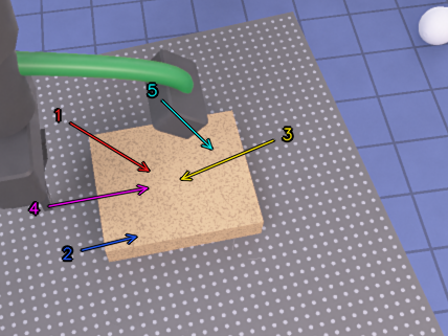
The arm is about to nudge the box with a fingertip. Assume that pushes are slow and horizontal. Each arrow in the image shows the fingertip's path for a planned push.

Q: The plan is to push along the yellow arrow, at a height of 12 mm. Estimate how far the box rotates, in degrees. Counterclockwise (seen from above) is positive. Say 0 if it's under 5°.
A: 0
